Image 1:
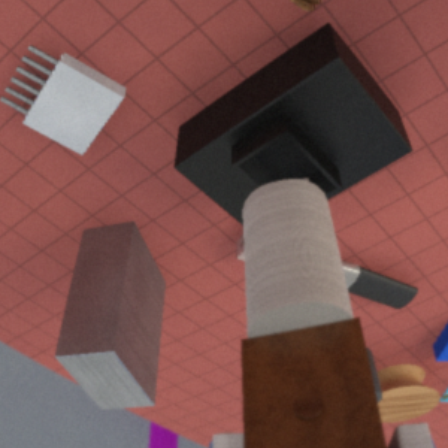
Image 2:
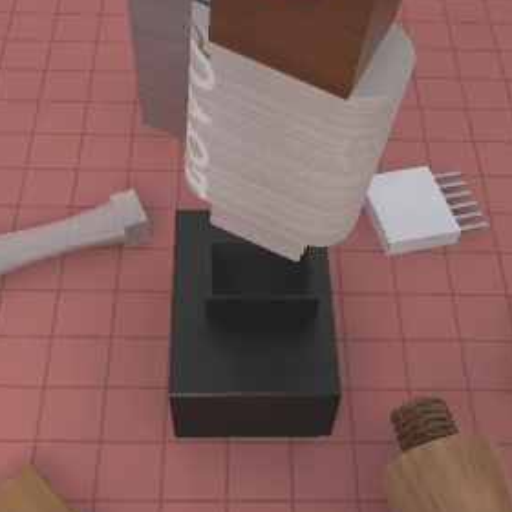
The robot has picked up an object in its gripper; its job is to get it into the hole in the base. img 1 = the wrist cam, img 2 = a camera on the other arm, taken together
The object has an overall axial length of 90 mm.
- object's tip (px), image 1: (289, 214)
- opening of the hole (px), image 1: (288, 177)
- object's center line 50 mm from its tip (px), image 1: (307, 346)
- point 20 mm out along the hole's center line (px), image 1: (293, 222)
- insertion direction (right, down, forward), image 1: [0.00, -0.68, 0.73]
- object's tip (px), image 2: (266, 223)
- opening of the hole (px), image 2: (261, 268)
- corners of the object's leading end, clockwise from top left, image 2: (237, 185), (318, 221), (296, 261), (212, 224)
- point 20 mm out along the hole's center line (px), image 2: (264, 215)
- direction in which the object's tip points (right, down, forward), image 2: [-0.12, 0.41, 0.91]
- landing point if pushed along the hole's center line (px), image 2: (263, 266)
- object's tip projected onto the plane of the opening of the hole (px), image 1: (286, 177)

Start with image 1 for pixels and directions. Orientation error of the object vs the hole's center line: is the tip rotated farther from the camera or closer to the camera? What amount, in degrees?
farther, 6.8 deg

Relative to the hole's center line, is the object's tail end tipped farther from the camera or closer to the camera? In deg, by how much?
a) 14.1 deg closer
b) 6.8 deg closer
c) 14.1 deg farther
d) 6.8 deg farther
b

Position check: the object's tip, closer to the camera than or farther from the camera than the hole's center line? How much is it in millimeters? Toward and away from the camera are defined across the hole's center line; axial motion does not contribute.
closer, 0.1 mm

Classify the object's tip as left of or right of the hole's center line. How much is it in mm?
left, 0.8 mm

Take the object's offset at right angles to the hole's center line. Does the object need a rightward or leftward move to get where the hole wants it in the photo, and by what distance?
Rightward, 0.8 mm

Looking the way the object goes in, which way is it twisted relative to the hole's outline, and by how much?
Clockwise, 25.8°

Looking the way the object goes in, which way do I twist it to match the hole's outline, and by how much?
Counterclockwise, 25.8°
